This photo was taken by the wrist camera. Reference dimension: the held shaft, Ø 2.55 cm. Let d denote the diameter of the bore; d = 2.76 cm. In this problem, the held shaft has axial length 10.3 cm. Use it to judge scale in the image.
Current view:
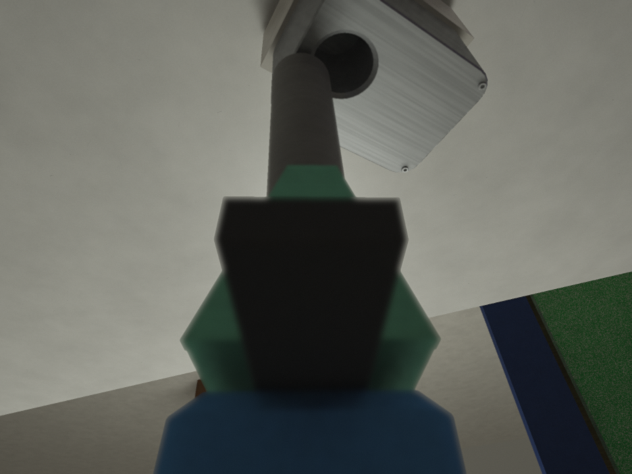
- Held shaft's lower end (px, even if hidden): [301, 79]
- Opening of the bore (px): [343, 66]
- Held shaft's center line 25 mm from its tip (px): [302, 108]
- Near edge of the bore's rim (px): [340, 35]
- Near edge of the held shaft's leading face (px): [297, 55]
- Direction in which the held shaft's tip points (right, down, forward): [-0.06, -0.74, 0.67]
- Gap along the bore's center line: 2.4 mm
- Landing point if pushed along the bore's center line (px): [300, 76]
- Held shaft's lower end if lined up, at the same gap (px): [343, 69]

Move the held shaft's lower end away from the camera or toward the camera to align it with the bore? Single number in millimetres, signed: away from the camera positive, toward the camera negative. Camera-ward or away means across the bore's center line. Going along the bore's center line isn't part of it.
-1.8

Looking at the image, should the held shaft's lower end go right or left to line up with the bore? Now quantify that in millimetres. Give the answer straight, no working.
19.5 mm right

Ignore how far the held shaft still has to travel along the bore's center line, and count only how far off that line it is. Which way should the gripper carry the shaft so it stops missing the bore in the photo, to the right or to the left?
It should carry it to the right.
